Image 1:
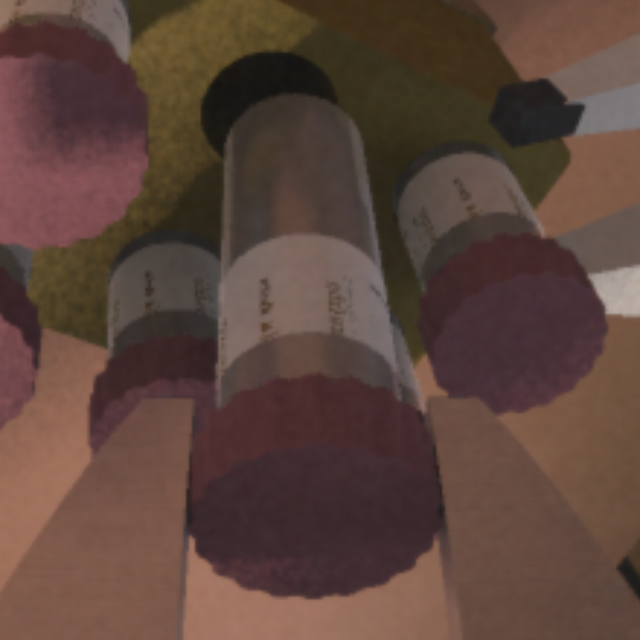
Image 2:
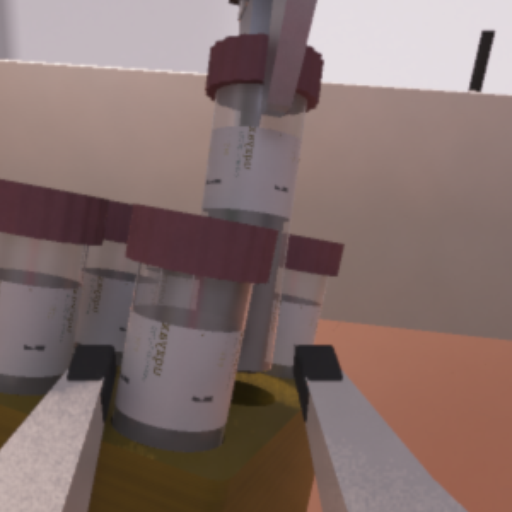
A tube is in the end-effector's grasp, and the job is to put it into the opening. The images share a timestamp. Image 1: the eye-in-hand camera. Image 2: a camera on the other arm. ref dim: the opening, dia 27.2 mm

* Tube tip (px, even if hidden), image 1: [293, 151]
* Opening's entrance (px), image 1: [269, 113]
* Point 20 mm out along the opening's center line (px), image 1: [281, 164]
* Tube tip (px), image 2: [226, 364]
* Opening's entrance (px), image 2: [232, 390]
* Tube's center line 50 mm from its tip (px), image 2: [248, 196]
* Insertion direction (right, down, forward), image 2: [-0.18, 0.97, 0.14]
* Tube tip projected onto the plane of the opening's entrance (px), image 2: [221, 392]
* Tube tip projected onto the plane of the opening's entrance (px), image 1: [288, 130]
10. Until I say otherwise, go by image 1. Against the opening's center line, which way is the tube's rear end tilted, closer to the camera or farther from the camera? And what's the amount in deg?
Farther, 1°
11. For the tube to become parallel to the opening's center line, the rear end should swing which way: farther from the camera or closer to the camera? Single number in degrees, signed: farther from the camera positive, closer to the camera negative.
-1
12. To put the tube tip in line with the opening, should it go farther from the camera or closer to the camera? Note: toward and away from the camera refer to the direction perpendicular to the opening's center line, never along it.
Closer
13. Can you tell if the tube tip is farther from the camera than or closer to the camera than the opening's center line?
Farther
